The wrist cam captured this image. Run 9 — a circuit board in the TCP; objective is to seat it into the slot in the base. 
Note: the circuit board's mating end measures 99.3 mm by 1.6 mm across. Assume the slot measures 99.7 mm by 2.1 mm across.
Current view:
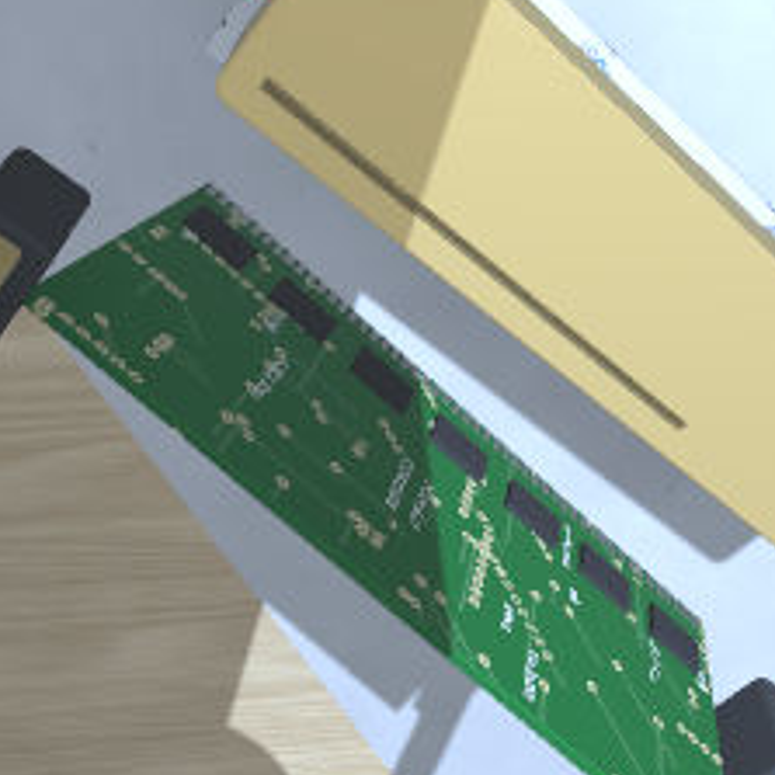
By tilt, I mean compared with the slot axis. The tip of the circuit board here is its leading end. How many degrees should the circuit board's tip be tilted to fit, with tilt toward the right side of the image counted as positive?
-8°

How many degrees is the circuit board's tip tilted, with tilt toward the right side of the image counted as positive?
8°

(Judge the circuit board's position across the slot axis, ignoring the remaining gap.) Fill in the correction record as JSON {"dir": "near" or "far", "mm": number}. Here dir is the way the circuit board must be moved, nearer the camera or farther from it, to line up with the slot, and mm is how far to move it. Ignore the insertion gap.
{"dir": "near", "mm": 4.1}

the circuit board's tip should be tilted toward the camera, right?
yes

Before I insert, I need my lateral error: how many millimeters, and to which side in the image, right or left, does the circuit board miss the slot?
7.0 mm, left

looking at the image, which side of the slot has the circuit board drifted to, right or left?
left

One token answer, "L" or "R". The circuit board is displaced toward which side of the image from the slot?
L
